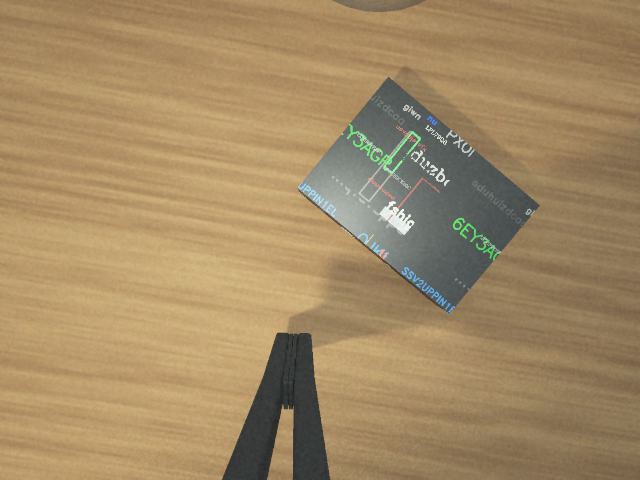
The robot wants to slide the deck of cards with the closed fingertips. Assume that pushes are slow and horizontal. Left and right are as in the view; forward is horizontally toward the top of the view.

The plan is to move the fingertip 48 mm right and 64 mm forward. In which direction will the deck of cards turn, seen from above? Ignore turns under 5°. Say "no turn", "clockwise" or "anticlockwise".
no turn

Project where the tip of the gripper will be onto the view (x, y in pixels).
(387, 222)
